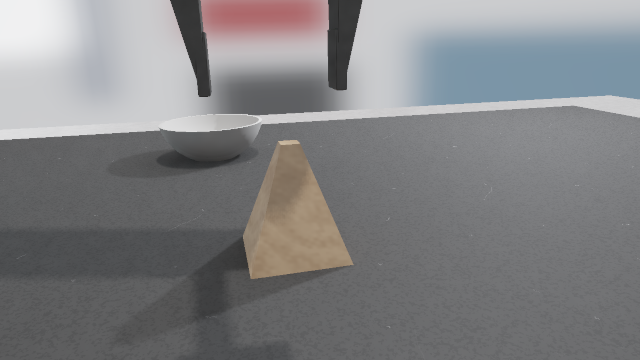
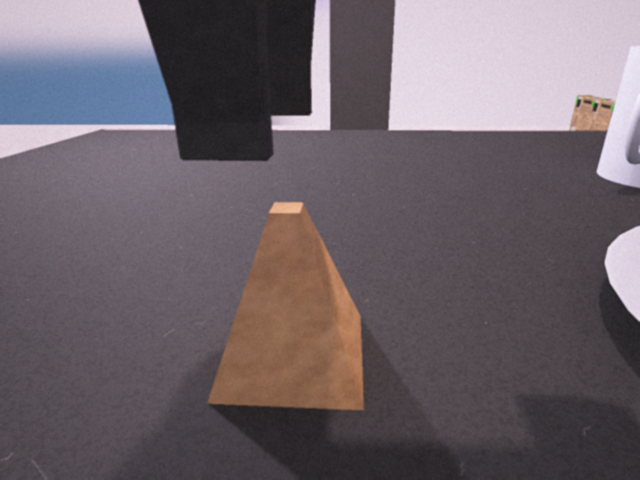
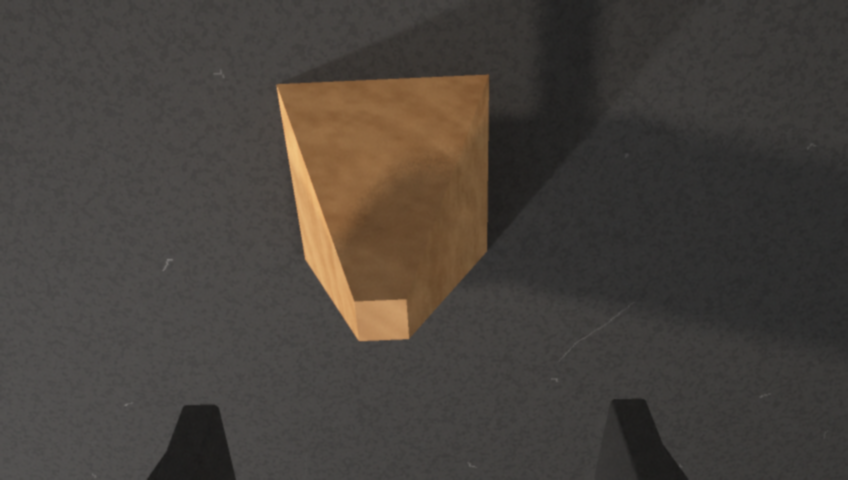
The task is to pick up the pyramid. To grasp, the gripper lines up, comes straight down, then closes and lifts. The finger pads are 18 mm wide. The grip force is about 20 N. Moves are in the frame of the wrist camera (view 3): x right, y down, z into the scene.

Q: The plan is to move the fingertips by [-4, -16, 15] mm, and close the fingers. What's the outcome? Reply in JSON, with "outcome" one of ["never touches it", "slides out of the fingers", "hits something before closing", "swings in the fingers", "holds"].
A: {"outcome": "never touches it"}

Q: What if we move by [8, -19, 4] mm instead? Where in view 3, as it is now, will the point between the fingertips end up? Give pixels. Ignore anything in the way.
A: [463, 327]

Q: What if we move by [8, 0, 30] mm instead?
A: [454, 400]
